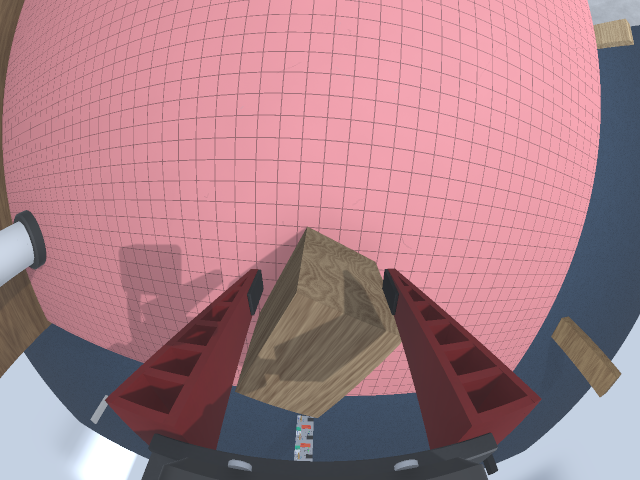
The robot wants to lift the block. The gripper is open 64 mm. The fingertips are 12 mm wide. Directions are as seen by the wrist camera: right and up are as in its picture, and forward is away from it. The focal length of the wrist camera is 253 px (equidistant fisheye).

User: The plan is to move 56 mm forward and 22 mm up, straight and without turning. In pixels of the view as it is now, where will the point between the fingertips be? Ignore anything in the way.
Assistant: [322, 237]

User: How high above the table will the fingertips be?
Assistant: 13 mm

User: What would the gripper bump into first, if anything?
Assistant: Nothing

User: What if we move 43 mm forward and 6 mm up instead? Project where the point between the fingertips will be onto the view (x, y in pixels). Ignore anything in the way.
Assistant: [322, 261]

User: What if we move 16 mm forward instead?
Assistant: [322, 275]

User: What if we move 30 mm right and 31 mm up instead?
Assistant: [380, 220]

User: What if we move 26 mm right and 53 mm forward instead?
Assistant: [357, 268]
